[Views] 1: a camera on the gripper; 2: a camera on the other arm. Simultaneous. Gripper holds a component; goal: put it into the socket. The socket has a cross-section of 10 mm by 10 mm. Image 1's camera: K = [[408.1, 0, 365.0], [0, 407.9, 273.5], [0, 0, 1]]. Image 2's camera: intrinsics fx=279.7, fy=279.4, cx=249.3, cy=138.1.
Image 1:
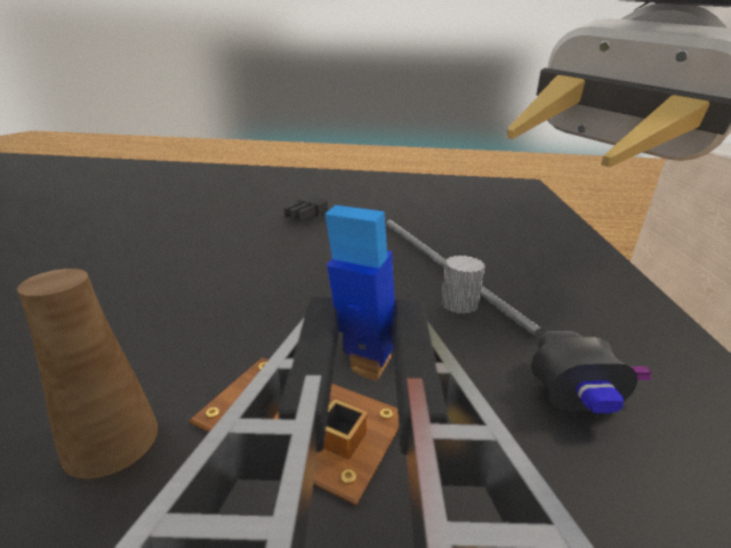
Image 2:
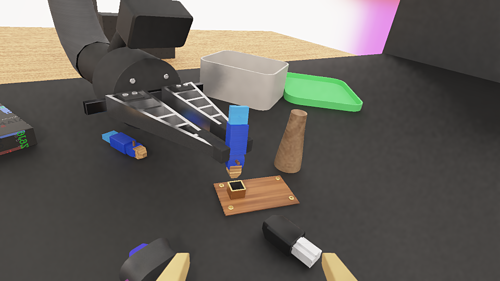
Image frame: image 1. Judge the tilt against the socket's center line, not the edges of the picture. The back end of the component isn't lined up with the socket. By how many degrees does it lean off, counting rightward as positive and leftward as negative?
-6°

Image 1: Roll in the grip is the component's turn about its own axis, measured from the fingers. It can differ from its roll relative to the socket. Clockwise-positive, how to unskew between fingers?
-25°

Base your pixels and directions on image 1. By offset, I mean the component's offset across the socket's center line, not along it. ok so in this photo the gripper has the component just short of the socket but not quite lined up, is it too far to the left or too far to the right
too far to the right

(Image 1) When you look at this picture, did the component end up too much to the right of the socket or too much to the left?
right

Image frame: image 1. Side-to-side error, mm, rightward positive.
9 mm

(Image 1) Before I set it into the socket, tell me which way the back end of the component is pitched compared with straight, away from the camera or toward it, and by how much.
Toward the camera by 8°

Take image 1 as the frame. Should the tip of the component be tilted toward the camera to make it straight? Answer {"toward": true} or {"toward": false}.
{"toward": true}

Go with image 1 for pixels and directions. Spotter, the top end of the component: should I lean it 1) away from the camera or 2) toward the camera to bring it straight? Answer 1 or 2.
1

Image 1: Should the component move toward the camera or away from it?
toward

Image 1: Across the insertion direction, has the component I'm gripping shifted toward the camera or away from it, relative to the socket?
It has shifted away from the camera.

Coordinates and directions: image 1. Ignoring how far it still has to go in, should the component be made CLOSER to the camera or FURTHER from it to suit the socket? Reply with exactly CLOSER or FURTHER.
CLOSER
